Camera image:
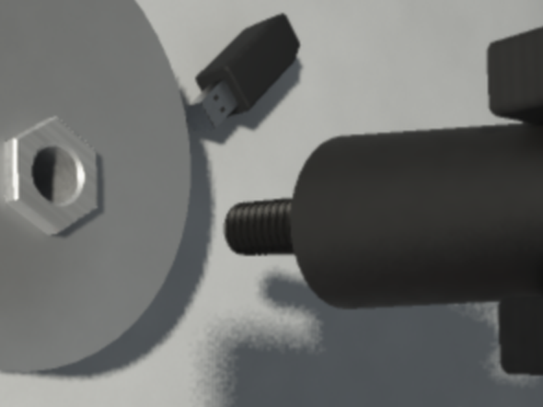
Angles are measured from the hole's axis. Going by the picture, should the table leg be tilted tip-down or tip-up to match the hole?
tip-down
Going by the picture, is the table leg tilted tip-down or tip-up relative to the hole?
tip-up
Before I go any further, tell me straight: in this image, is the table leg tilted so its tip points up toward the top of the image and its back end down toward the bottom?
Yes
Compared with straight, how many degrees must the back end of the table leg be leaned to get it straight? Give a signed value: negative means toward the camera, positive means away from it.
+3°
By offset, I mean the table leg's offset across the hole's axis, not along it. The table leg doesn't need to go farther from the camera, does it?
No, it doesn't.
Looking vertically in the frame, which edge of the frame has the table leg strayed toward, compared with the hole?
The bottom edge
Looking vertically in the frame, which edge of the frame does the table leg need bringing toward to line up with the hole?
The top edge
